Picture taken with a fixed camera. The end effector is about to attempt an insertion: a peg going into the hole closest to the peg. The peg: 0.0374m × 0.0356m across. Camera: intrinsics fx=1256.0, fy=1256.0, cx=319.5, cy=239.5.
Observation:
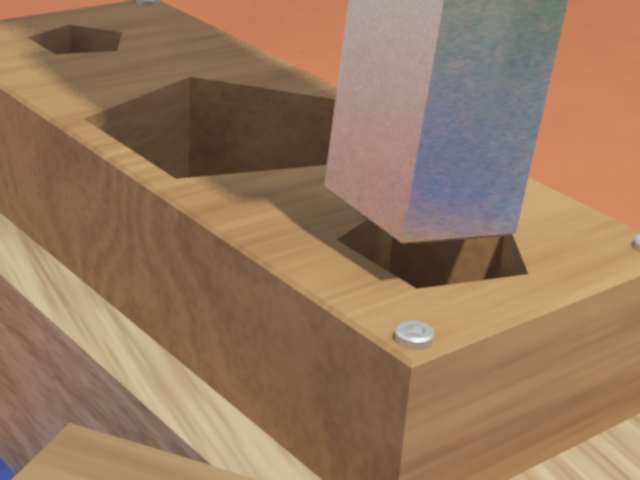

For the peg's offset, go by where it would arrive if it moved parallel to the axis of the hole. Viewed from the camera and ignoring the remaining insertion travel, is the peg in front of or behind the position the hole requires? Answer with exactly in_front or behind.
in_front

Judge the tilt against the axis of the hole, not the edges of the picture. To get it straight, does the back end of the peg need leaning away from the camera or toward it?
Away from the camera

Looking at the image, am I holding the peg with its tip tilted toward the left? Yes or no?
Yes

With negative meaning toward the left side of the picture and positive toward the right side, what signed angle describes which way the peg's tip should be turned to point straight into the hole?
+3.5°

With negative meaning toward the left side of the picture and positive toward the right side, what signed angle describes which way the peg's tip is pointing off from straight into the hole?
-3.5°

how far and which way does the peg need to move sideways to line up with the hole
3 mm right

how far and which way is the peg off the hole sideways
3 mm left

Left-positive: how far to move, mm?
-3 mm
